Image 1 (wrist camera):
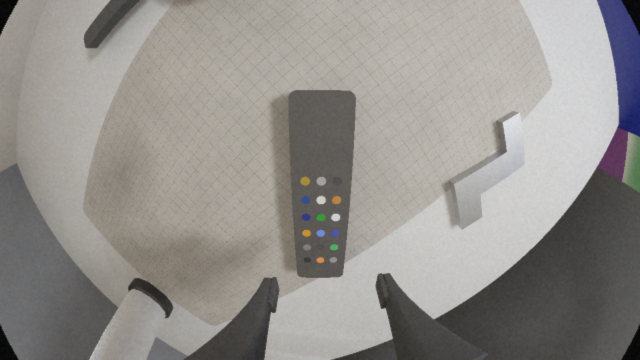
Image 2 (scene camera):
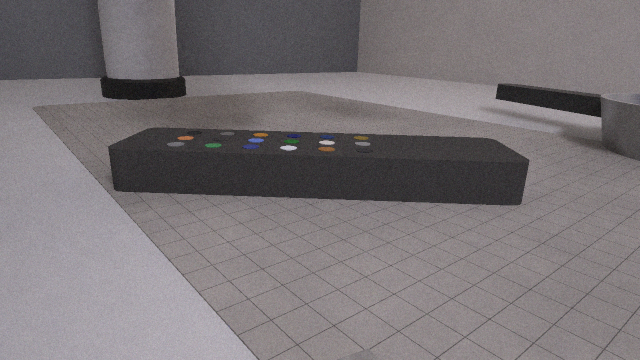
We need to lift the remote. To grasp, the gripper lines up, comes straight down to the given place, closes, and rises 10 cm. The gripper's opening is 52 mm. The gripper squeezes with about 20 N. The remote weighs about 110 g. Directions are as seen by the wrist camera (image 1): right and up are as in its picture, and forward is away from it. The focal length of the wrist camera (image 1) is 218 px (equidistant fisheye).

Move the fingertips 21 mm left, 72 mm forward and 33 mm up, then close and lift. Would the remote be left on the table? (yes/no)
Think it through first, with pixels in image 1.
Open fingertips: (268, 206) and (331, 204)
Their height above the table: 12 mm
Way in: a finger hits the remote at (331, 213).
Answer: yes
